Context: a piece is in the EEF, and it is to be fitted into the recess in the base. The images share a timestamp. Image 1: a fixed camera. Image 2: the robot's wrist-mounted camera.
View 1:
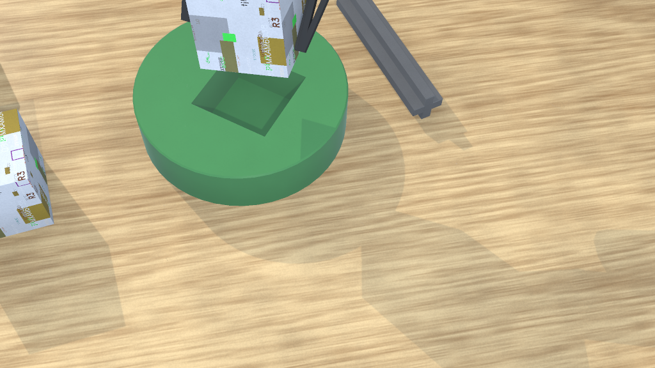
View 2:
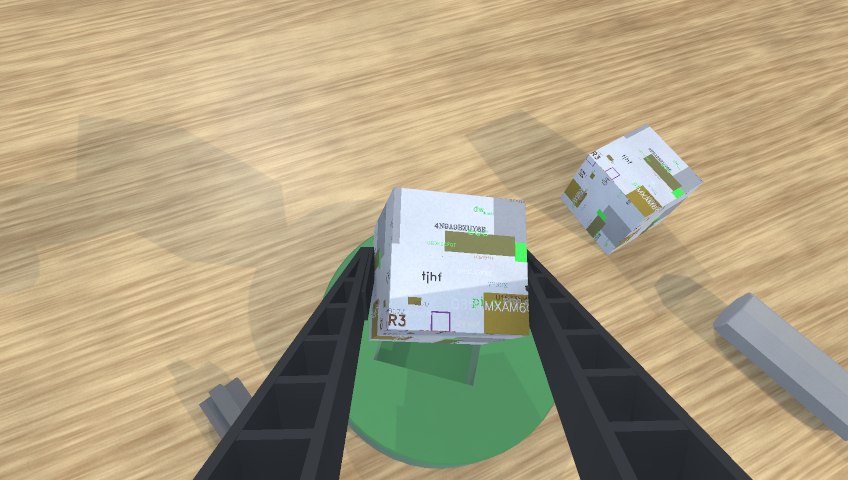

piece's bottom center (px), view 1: (257, 46)
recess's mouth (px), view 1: (249, 90)
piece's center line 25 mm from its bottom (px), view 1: (251, 6)
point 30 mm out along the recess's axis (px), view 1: (245, 56)
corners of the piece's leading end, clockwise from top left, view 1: (229, 17), (311, 25), (288, 78), (200, 68)
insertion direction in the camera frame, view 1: [-0.02, 0.52, 0.85]
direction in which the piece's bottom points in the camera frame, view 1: [0.06, 0.70, 0.71]
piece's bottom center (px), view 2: (427, 285)
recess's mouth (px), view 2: (434, 324)
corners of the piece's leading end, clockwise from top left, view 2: (374, 227), (480, 236), (481, 344), (368, 340)
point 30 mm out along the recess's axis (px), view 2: (442, 304)
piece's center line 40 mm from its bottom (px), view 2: (454, 265)
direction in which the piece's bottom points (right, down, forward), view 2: [-0.23, 0.26, 0.94]
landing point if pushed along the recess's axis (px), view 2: (418, 318)
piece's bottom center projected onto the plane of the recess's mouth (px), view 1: (261, 97)

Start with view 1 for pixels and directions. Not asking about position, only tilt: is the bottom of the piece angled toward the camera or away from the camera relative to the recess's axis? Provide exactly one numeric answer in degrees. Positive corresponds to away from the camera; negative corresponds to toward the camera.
-13

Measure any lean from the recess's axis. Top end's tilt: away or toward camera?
away

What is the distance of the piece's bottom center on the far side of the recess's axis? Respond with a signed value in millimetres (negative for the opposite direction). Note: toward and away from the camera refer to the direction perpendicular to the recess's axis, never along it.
-5.9

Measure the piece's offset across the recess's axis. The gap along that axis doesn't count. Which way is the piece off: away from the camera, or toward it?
toward

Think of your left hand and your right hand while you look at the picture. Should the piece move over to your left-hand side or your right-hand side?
It should move over to the left-hand side.

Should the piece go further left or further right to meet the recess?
left

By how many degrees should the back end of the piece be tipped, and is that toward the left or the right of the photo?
3°, toward the right.

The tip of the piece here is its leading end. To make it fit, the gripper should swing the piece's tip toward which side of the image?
Left

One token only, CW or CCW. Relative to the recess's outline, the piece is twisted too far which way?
CCW
